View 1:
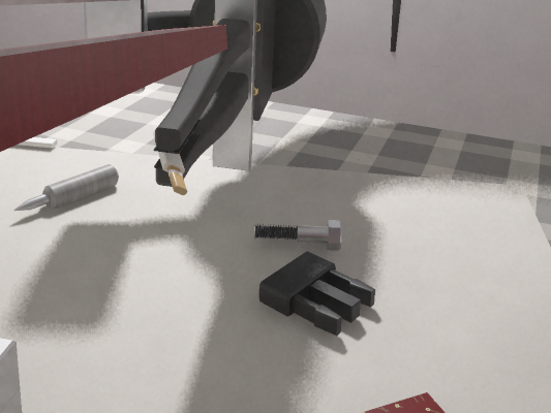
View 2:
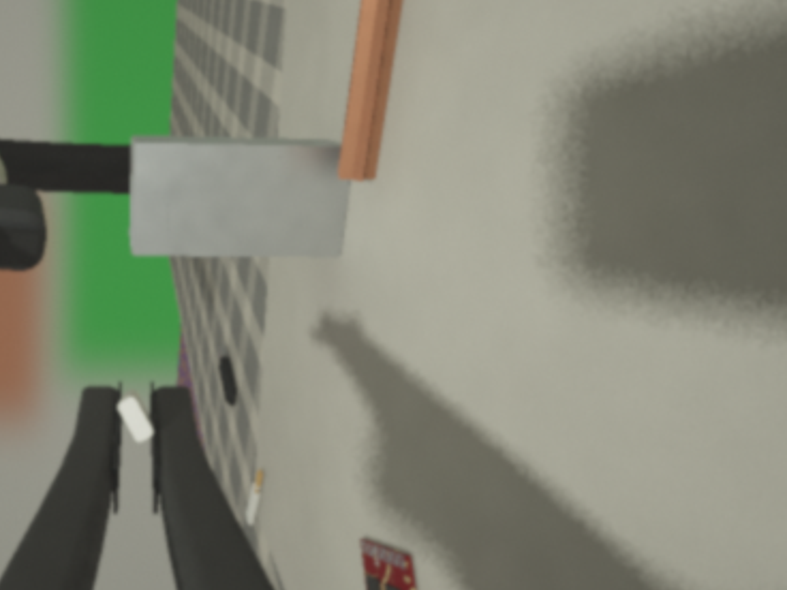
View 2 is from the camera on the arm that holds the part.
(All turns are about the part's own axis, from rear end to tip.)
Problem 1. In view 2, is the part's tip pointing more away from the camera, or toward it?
away

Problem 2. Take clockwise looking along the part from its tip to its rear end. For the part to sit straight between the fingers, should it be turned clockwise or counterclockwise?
counterclockwise

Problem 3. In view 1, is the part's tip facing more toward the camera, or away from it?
toward
